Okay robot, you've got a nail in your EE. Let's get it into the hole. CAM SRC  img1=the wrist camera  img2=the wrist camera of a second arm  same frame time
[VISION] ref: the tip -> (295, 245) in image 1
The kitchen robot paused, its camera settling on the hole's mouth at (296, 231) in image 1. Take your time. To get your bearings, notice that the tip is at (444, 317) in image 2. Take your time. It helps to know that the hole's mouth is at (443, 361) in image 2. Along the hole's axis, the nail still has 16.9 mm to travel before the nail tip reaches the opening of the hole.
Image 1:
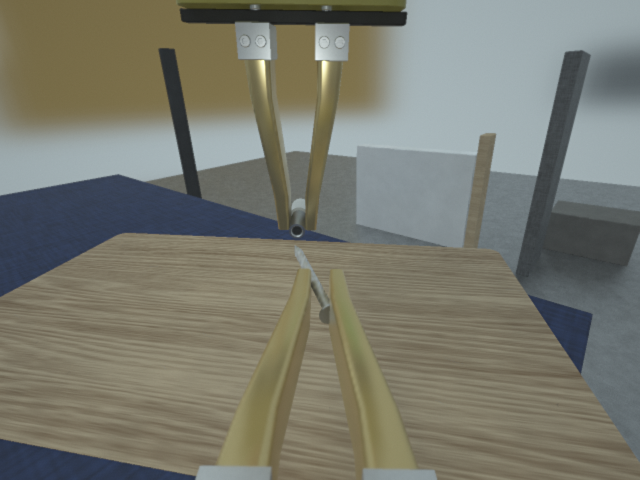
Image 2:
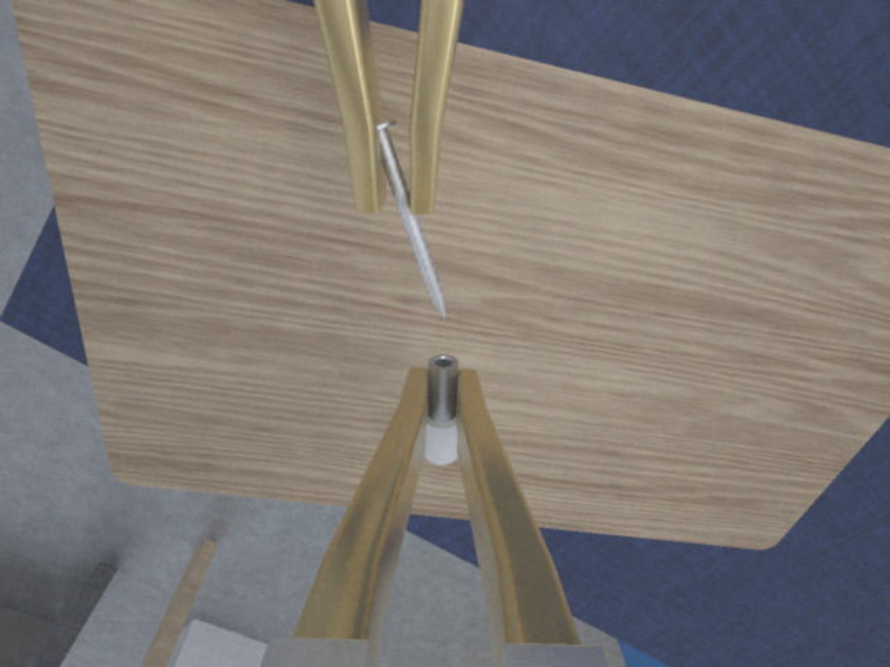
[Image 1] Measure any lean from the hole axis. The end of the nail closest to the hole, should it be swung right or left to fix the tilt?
It should be swung right.
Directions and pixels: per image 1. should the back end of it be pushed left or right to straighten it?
left
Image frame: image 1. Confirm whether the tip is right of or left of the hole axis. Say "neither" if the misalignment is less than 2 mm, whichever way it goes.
neither
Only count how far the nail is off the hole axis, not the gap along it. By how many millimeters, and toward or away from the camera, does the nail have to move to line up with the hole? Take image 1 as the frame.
2 mm toward the camera.
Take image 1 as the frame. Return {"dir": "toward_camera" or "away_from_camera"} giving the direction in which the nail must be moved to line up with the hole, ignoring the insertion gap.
{"dir": "toward_camera"}
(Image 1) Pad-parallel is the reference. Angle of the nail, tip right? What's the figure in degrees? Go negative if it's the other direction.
-19.2
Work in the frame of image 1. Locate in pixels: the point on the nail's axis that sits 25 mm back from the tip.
(306, 267)
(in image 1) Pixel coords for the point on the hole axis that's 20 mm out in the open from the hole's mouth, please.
(294, 245)
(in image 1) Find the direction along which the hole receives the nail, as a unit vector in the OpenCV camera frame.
[0.01, -0.47, 0.88]
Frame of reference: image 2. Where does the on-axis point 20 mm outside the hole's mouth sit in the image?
(444, 311)
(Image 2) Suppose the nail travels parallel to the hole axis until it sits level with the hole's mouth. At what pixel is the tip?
(443, 359)
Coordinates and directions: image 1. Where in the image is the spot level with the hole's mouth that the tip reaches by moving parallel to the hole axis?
(297, 233)
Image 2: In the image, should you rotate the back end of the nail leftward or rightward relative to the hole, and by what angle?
Rightward, 19.2°
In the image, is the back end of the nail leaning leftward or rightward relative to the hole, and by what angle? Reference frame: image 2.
Leftward, 19.2°
